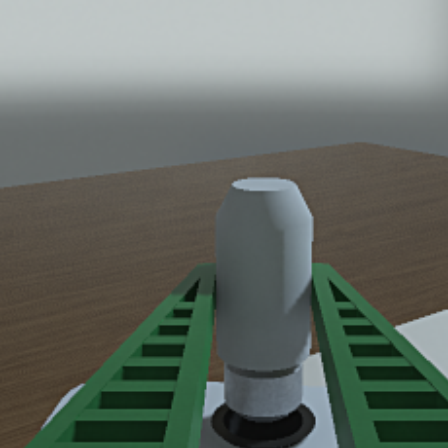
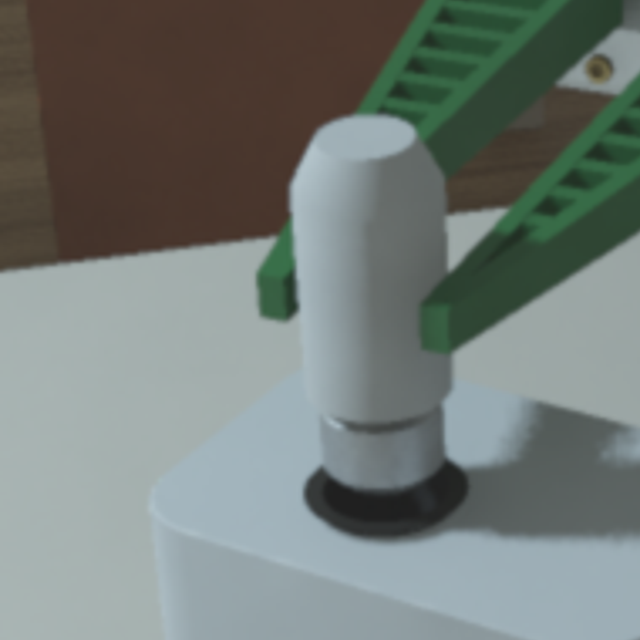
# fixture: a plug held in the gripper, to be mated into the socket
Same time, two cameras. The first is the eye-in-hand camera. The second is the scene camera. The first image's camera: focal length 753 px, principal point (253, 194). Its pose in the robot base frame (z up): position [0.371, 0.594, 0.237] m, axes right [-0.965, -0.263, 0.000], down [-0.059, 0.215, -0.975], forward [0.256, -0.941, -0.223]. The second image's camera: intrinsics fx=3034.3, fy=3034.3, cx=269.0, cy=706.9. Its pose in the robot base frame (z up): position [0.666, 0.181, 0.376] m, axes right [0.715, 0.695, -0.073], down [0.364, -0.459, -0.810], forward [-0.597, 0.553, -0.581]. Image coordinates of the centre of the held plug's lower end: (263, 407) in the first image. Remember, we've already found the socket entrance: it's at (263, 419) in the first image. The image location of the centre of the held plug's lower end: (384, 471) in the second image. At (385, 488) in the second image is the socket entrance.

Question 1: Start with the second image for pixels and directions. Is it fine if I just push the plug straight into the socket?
Yes. It's lined up and straight, so slide it straight in.
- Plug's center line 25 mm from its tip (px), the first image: (263, 302)
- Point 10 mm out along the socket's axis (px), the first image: (263, 378)
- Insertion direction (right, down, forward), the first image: [0.00, 0.97, 0.22]
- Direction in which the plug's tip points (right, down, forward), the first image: [0.00, 0.97, 0.22]
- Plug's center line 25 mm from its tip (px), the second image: (375, 314)
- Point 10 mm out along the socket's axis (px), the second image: (382, 427)
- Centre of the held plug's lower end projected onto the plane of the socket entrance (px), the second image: (385, 488)
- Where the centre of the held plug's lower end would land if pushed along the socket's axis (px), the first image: (263, 419)
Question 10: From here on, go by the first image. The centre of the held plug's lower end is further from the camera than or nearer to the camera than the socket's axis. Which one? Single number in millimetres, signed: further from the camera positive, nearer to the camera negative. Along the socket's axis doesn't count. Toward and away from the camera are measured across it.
0.0
